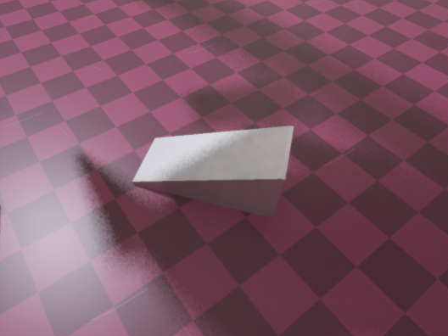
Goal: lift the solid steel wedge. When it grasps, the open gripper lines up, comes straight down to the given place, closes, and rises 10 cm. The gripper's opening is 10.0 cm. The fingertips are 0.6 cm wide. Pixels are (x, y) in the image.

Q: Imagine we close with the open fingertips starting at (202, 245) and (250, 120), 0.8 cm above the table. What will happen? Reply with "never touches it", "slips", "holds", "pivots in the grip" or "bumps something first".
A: holds
